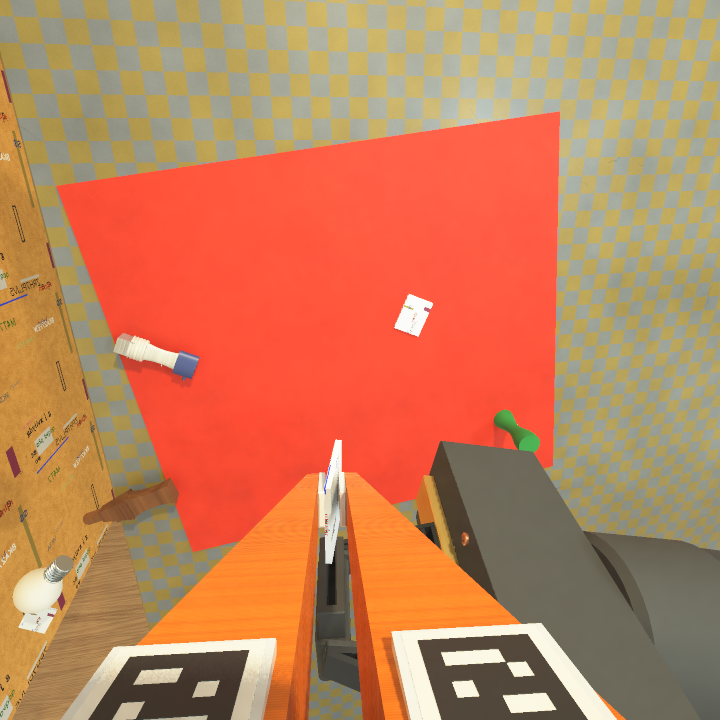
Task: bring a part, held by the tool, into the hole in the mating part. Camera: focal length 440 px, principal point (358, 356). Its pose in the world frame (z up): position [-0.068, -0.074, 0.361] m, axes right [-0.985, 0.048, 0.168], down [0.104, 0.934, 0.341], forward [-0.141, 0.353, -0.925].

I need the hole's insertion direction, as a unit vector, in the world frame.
[0.02, 0.99, -0.11]
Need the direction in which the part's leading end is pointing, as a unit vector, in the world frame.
[0.05, 0.99, -0.09]
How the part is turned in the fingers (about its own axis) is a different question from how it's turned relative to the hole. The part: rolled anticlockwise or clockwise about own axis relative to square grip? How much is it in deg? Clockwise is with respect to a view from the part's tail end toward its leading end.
clockwise, 9°
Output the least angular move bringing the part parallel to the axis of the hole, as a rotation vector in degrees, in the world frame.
[-1, 0, 2]
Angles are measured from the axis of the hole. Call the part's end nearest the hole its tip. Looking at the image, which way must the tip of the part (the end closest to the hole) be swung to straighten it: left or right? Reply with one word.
right
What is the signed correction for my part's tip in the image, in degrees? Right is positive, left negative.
2°
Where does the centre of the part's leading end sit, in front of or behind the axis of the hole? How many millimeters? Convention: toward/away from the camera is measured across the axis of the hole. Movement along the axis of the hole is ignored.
behind, 3 mm
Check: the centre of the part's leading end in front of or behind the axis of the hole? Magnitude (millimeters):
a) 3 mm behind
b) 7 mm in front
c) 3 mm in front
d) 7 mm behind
a
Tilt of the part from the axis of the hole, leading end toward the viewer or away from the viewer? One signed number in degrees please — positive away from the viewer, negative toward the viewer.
-1
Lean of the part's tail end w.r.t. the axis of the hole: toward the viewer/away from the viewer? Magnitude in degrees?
away, 1°
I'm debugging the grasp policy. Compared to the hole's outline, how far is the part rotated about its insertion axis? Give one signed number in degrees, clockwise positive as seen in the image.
8°
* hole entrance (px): (331, 571)
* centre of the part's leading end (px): (334, 534)
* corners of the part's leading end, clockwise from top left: (336, 509), (341, 509), (331, 564), (325, 563)
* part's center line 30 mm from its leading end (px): (333, 466)
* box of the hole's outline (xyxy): [327, 542, 335, 604]
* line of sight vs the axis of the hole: 37°
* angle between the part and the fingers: 65°
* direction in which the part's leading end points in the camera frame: [-0.01, 0.90, 0.43]
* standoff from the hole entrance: 15 mm
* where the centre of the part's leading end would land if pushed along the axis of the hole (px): (335, 564)
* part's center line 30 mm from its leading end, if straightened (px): (330, 468)
